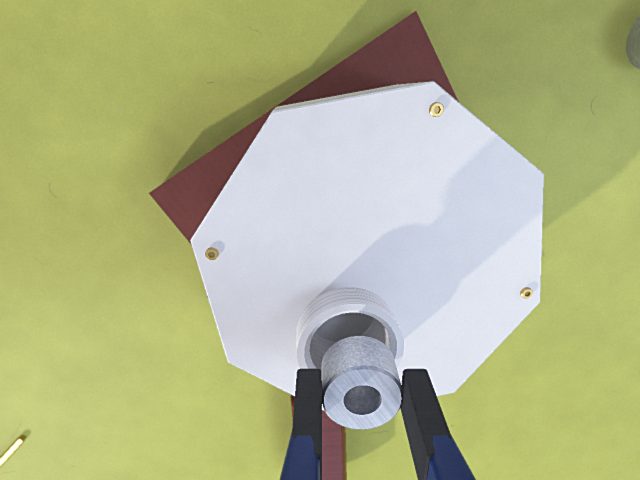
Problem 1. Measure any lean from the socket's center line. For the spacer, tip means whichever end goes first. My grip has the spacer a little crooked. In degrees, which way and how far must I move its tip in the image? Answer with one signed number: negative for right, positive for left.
4.8°

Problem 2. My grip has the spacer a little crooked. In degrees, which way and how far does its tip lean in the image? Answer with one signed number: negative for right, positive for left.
-4.8°

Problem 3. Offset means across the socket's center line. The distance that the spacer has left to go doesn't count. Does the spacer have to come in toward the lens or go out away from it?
in

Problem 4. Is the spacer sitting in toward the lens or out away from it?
out

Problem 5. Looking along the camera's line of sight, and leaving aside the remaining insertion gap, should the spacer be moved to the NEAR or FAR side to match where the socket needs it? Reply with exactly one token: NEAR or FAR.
NEAR

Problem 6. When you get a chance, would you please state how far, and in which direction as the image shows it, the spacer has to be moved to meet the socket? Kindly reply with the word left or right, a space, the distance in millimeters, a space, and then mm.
left 1.1 mm

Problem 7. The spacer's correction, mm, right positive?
-1.1 mm
